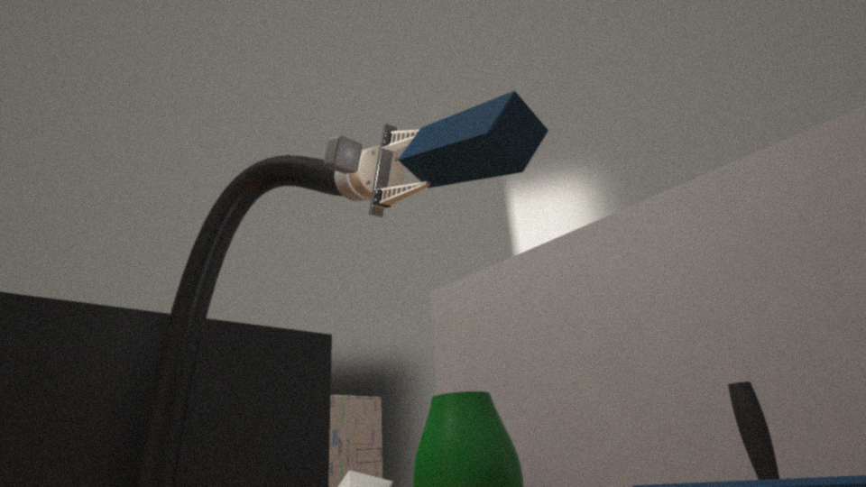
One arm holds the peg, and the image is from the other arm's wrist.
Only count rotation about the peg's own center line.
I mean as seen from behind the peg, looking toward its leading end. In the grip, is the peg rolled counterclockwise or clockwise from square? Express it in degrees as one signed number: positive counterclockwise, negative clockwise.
27
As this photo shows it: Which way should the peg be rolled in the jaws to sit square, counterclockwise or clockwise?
counterclockwise
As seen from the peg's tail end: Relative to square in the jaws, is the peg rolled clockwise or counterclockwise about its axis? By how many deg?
counterclockwise, 27°
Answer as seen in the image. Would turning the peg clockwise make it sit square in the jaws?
no
